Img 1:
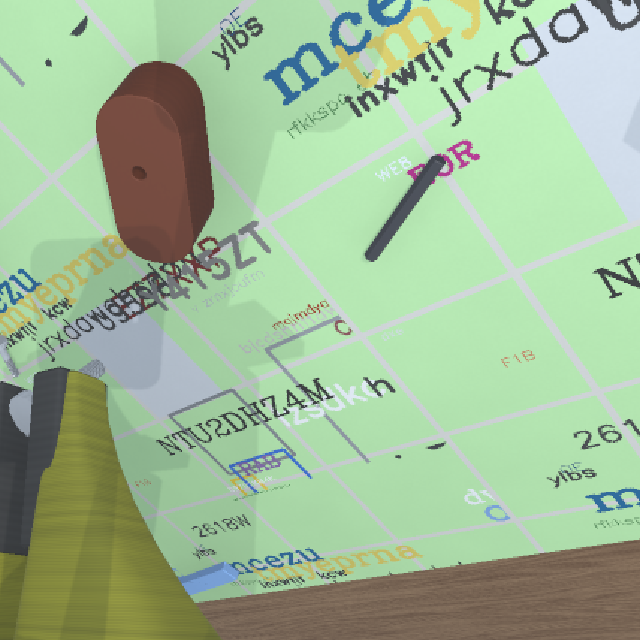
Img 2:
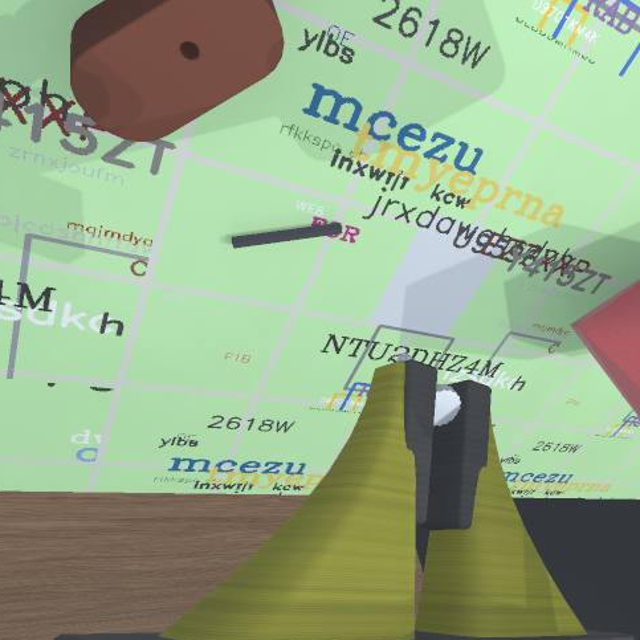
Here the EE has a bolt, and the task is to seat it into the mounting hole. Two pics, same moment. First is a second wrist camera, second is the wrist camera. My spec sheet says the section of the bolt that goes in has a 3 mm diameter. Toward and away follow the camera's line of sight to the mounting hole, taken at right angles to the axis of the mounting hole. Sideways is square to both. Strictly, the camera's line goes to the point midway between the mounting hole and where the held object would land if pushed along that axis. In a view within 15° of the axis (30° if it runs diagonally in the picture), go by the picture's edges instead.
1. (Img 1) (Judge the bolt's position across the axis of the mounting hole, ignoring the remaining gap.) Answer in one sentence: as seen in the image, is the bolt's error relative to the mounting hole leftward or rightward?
Its error is rightward.
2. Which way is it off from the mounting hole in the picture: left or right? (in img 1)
Right
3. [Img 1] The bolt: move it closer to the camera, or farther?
Farther
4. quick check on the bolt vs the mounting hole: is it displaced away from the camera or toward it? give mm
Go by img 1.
toward the camera, 29.1 mm
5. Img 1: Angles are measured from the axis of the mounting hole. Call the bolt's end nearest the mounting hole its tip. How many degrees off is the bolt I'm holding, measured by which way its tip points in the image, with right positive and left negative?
18°
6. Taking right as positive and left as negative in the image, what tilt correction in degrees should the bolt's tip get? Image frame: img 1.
-18°
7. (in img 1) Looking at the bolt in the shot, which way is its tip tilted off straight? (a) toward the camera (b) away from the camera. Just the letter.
b
